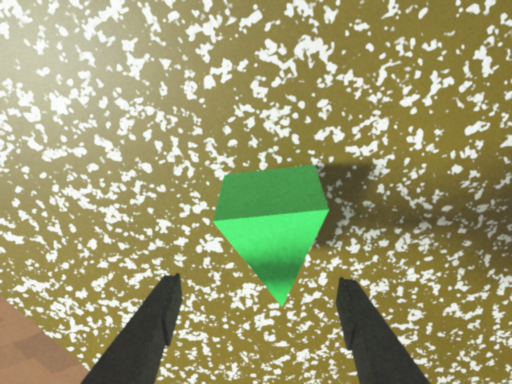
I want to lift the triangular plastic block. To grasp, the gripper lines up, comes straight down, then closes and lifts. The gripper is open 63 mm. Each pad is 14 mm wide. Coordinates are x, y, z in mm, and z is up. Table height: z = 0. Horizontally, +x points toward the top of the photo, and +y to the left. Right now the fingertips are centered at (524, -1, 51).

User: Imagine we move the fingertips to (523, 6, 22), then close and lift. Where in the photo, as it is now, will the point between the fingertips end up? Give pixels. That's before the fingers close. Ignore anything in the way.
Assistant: (245, 246)

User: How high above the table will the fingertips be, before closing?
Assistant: 22 mm

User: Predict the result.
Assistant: It's held firmly, and lifts cleanly.

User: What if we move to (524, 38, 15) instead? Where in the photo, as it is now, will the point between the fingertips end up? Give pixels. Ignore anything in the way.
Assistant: (180, 235)

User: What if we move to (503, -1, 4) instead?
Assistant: (260, 256)

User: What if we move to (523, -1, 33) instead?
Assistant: (259, 260)

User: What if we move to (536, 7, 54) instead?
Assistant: (237, 268)

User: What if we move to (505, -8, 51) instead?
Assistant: (275, 321)

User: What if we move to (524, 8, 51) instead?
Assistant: (236, 287)

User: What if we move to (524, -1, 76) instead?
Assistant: (258, 337)
